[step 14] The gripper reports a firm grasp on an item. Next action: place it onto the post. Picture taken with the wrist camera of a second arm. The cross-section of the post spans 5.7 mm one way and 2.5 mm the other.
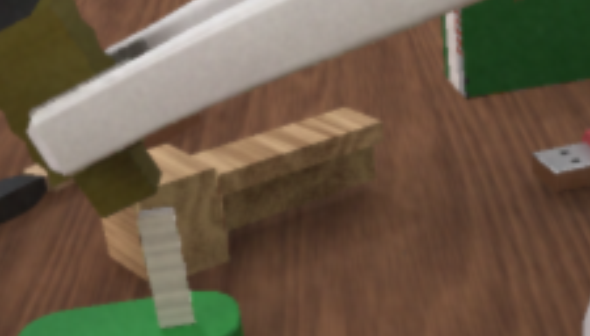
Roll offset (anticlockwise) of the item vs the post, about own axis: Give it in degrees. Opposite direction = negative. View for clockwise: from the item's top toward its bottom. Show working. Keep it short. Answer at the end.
Across its bottom, its midline runs from (105, 209) to (160, 183)
Matched to the post, that would run from (104, 212) to (161, 181)
So it's rolled about 9° clockwise
=> -9
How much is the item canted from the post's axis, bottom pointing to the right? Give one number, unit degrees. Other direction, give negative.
22
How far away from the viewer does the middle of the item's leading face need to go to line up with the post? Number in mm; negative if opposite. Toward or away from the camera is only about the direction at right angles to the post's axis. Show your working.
Bottom at (133, 196), post at (154, 210)
Gap along the axis ≈ 3.4 mm
Pushed straight on, it lands at (137, 217)
Its miss has a component of 3.8 px toward the viewer
Scale that way ≈ 2.41 px/mm
Offset = 3.8 / 2.41 = 1.6 mm
=> 1.6
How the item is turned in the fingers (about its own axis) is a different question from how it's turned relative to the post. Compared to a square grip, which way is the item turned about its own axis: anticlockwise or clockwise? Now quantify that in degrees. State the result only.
clockwise, 3°
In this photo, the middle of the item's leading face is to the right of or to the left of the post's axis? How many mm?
left, 2.8 mm
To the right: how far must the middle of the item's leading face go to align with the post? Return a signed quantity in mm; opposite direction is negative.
2.8
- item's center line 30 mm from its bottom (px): (13, 24)
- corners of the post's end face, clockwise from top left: (140, 211), (169, 206), (169, 210), (139, 214)
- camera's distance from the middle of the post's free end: 20.6 cm
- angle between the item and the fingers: 90°
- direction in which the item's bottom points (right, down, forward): [0.44, 0.72, 0.54]
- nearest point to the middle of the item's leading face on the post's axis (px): (150, 190)
